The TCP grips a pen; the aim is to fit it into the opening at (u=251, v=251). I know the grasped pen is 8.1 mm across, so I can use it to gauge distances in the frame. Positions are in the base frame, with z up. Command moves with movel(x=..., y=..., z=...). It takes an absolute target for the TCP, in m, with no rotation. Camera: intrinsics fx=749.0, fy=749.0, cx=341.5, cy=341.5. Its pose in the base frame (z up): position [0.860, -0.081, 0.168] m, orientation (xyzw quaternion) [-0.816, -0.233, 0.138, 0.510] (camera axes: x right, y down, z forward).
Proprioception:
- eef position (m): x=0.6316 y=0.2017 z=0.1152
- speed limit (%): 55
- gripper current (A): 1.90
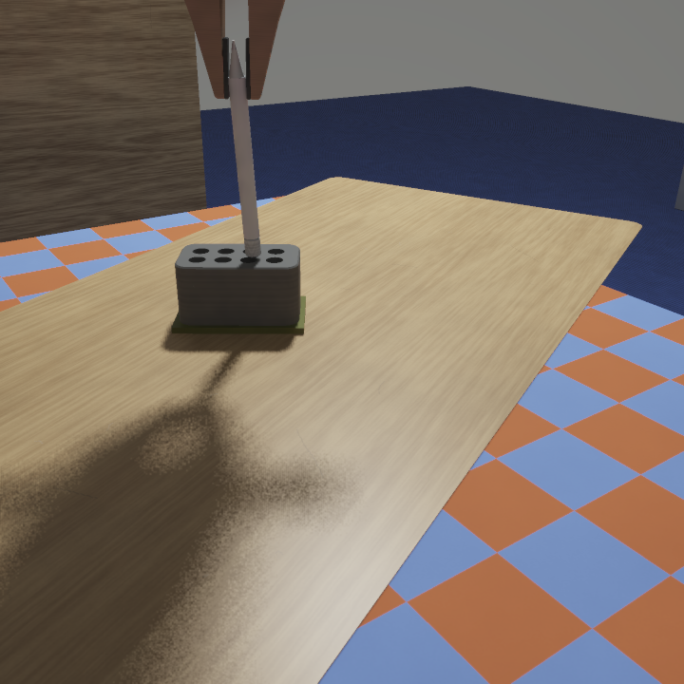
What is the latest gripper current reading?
1.90 A

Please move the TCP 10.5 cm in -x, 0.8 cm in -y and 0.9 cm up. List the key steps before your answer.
Now at x=0.6316 y=0.2017 z=0.1152
Move by x=-0.1050 y=-0.0080 z=0.0090
x: 0.6316 - 0.1050 = 0.5266
y: 0.2017 - 0.0080 = 0.1937
z: 0.1152 + 0.0090 = 0.1242
Final answer: movel(x=0.5266, y=0.1937, z=0.1242)
